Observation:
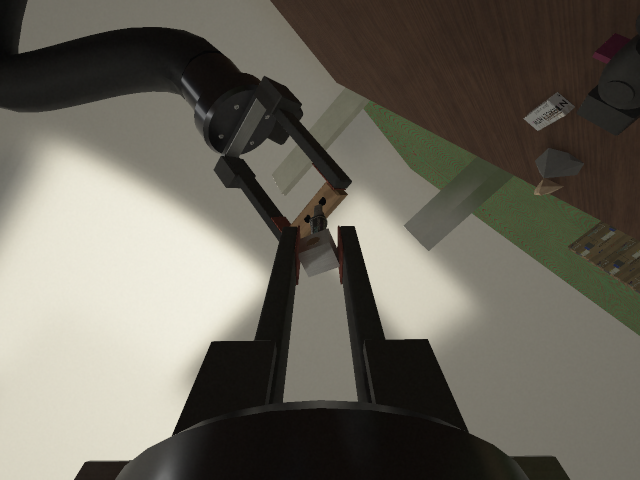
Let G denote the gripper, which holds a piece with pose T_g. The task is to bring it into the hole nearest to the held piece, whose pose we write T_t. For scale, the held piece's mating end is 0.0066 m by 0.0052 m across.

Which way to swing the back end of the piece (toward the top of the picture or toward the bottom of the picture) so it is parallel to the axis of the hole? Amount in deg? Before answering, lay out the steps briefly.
Leading end at [318, 206]
50 mm back along its center line: [318, 233]
If it were straight, that would be at [279, 211]
The difference has a component of 26.4 px toward the bottom of the picture
At about 1.52 px/mm, that's 26.4 / 1.52 = 17.4 mm
Its back end leans asin(17.4 / 50) = 20° that way, so its leading end points toward the top of the picture
Answer: Up, 20°
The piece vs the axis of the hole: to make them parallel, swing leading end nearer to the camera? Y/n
Yes
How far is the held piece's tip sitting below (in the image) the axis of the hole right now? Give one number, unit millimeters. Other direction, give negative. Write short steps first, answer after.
Leading end at [318, 206], hole at [322, 201]
Gap along the axis ≈ 11.9 mm
Pushed straight in, it lands at [325, 205]
Its miss has a component of 4.2 px toward the bottom of the picture
Scale that way ≈ 1.19 px/mm
Offset = 4.2 / 1.19 = 3.5 mm
Answer: 3.5
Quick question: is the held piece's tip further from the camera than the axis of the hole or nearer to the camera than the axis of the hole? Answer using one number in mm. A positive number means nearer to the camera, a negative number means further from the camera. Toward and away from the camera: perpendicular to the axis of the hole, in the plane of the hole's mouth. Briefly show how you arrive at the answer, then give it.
Leading end at [318, 206], hole at [322, 201]
Gap along the axis ≈ 11.9 mm
Pushed straight in, it lands at [325, 205]
Its miss has a component of 2.9 px nearer to the camera
Scale that way ≈ 1.02 px/mm
Offset = 2.9 / 1.02 = 2.8 mm
Answer: 2.8
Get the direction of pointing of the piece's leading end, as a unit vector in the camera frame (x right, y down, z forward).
[-0.01, -0.46, 0.89]
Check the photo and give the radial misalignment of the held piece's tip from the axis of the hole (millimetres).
4.5 mm
